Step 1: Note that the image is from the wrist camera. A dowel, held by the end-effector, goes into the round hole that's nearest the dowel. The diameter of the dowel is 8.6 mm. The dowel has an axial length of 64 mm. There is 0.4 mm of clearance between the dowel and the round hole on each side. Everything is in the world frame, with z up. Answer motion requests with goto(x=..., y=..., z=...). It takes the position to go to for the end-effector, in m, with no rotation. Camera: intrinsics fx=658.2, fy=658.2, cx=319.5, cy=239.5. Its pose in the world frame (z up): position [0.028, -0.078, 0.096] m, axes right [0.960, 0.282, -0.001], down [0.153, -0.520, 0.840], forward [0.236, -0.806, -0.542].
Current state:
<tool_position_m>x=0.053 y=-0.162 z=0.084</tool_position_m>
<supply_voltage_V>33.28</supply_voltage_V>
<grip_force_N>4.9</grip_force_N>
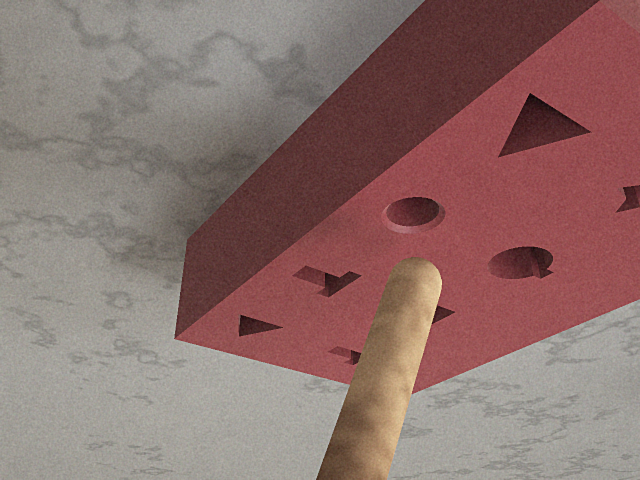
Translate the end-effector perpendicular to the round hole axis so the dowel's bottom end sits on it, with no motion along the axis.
goto(x=0.054, y=-0.165, z=0.084)
